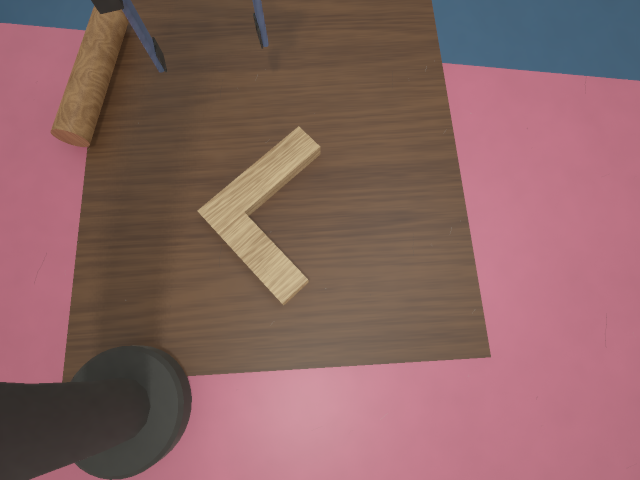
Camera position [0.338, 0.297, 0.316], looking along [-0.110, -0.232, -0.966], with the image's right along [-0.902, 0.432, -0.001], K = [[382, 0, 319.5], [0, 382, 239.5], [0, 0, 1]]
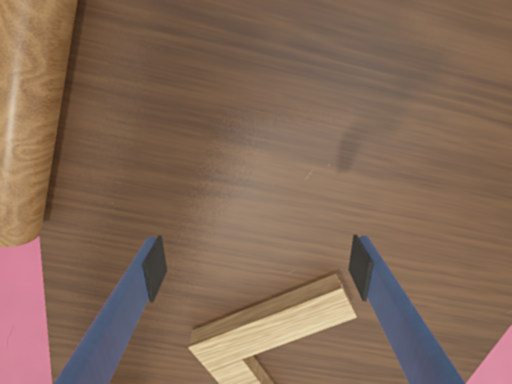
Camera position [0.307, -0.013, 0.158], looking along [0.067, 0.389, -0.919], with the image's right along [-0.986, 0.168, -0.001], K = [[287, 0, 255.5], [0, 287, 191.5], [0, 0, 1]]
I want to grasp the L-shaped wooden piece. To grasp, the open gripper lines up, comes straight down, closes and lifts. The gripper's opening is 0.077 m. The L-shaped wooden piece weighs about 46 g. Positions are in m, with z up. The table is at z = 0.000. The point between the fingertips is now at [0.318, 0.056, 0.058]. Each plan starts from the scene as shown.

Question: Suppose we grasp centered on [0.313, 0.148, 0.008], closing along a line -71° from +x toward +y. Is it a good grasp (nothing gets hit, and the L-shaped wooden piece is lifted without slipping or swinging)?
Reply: Yes.

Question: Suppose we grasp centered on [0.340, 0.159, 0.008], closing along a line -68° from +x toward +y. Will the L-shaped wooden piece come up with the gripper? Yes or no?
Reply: Yes

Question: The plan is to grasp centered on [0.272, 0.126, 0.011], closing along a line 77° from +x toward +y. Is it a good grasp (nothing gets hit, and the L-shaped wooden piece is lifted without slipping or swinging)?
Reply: No.

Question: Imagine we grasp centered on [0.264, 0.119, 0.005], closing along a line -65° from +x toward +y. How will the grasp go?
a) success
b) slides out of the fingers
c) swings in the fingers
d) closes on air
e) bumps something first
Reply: d

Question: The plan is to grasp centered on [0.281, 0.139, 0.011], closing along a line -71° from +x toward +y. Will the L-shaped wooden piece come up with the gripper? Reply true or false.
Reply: true

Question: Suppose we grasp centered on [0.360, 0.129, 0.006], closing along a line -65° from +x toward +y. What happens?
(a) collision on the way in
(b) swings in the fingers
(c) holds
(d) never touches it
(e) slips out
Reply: a
